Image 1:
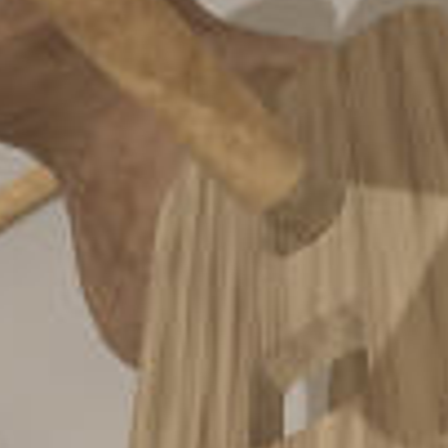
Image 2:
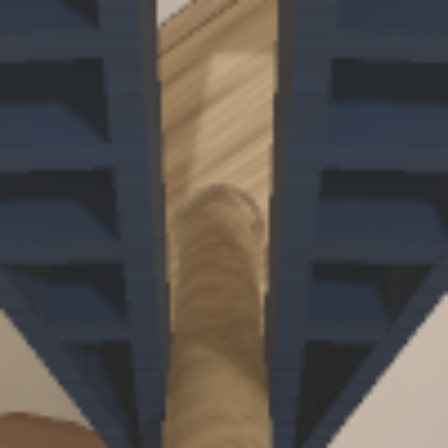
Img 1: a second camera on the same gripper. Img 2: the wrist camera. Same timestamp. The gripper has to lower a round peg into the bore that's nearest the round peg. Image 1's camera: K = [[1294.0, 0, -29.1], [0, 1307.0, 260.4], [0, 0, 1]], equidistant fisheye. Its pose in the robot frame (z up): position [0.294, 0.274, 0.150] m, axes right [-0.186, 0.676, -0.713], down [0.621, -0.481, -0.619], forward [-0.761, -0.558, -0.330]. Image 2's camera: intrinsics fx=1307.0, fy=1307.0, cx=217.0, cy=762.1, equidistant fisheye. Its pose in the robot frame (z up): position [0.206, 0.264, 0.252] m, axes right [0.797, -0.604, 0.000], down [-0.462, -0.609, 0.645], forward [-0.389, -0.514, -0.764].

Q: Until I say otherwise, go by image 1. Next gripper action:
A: It's lined up and straight, so guide it straight in.
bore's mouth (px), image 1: (304, 213)
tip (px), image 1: (273, 179)
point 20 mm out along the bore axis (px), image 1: (189, 94)
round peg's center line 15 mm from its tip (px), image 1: (185, 88)
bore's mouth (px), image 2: (218, 226)
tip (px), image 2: (218, 238)
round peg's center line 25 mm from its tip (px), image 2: (217, 302)
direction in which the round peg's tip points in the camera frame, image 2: [0.00, -0.64, 0.76]
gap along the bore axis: 5.9 mm
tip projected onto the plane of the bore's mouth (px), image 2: (218, 225)
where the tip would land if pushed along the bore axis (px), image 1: (305, 213)
